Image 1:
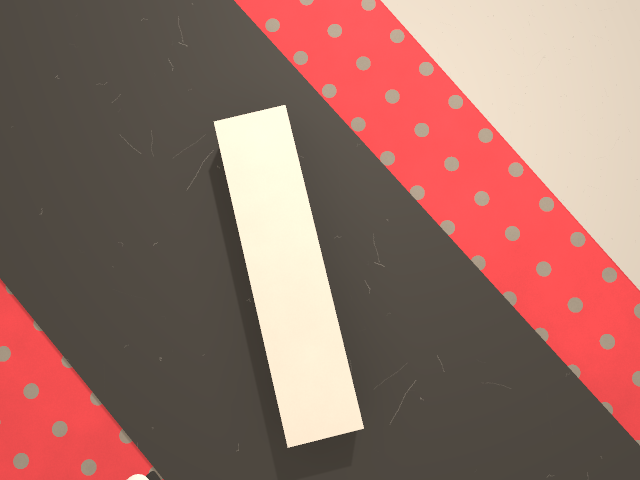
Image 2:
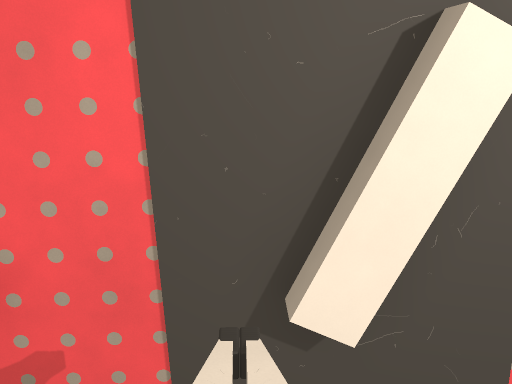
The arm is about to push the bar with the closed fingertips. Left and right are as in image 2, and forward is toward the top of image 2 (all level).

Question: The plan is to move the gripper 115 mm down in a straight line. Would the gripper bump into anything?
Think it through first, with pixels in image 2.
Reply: Path of the gripper's tip: (239, 339) to (238, 226)
Height above the table: 92 mm to -23 mm
After 92 mm, a finger hits the table at (227, 233).
Answer: Yes
